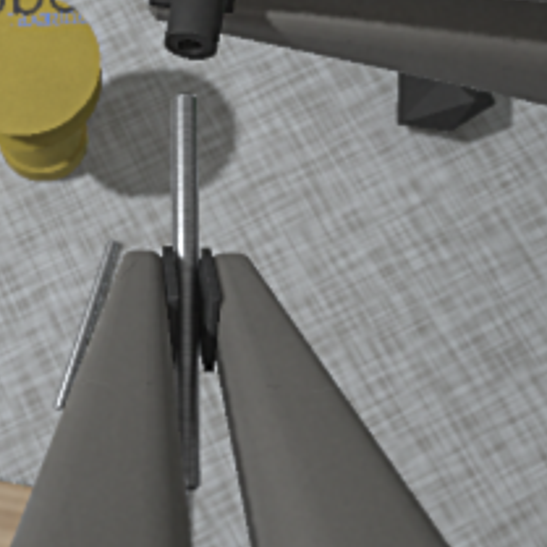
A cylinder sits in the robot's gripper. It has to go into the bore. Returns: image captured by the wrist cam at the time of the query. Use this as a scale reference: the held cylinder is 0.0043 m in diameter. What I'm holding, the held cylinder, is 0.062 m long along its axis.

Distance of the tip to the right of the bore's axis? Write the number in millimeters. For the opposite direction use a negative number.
0.6
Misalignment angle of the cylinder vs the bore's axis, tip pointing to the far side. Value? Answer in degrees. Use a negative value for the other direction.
-2
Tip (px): (184, 95)
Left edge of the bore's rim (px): (177, 44)
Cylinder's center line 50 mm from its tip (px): (185, 407)
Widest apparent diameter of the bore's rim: 27 px
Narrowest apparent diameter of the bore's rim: 13 px
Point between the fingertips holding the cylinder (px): (183, 281)
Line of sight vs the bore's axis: 61 degrees
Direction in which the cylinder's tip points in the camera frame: [0.03, -0.94, 0.34]
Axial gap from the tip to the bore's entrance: 8.8 mm
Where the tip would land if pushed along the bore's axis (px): (193, 49)
